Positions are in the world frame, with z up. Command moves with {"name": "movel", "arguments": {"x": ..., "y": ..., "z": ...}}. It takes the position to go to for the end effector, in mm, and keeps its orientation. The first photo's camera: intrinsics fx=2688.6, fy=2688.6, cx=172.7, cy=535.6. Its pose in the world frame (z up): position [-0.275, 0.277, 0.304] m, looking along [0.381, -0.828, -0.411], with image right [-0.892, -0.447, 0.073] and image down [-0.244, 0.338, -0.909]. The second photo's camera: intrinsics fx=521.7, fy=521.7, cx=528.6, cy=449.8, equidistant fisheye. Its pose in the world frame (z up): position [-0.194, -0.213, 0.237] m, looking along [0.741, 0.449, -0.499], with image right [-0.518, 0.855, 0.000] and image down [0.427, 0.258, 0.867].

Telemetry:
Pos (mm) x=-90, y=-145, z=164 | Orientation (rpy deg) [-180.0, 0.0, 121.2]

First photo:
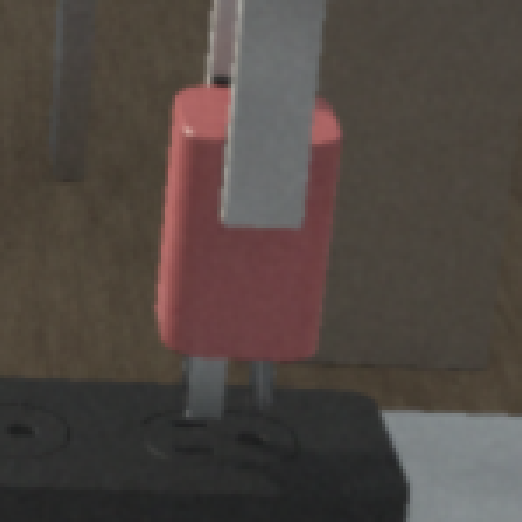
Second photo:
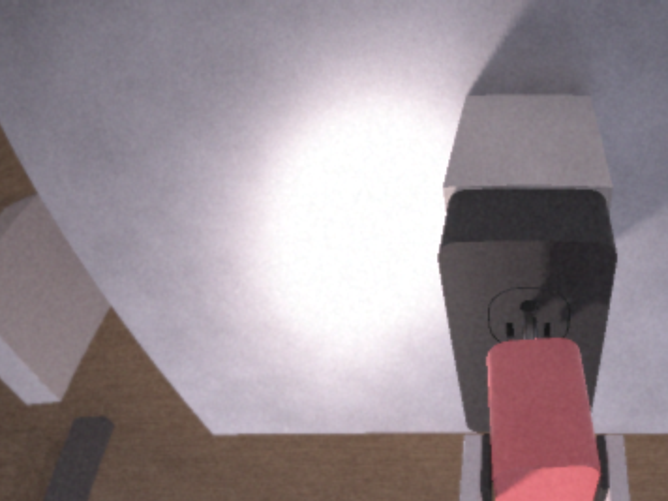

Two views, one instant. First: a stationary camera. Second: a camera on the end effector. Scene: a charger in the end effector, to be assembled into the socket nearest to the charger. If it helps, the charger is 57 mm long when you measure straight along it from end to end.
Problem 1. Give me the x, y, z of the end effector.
x=-90, y=-145, z=164
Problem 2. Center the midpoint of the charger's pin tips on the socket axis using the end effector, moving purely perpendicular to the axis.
{"name": "movel", "arguments": {"x": -89, "y": -145, "z": 164}}
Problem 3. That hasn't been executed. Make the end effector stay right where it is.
{"name": "movel", "arguments": {"x": -90, "y": -145, "z": 164}}
